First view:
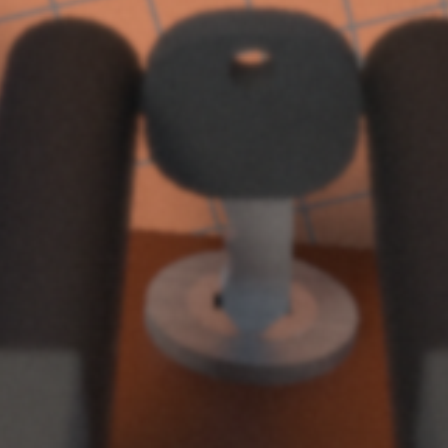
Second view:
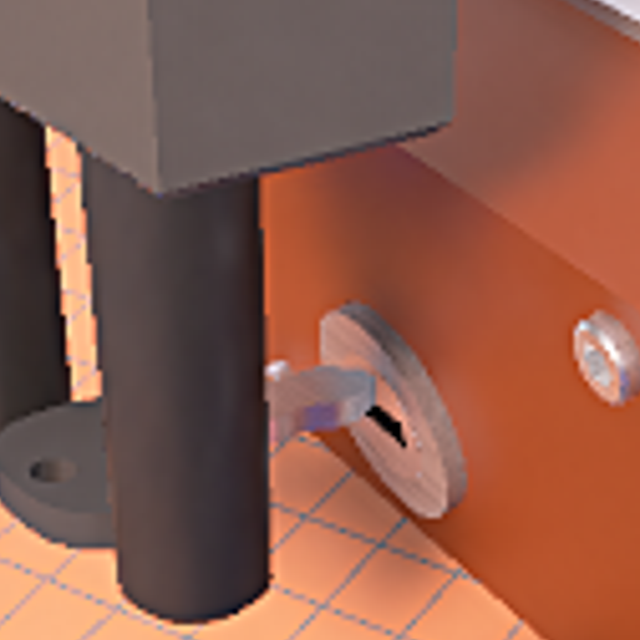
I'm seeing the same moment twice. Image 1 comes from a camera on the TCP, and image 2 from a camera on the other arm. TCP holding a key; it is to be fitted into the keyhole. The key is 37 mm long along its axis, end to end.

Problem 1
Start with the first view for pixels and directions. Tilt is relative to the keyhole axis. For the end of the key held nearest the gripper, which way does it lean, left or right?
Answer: left
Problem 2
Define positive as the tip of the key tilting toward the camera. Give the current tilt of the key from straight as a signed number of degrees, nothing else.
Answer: -16
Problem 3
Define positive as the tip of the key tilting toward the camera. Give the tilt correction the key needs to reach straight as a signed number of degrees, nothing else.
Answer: 16
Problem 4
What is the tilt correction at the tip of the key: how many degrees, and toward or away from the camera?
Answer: 16° toward the camera
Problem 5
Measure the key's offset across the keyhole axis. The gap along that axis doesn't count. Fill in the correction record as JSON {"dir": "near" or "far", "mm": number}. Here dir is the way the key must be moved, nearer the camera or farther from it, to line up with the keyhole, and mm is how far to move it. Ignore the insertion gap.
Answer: {"dir": "far", "mm": 4.2}
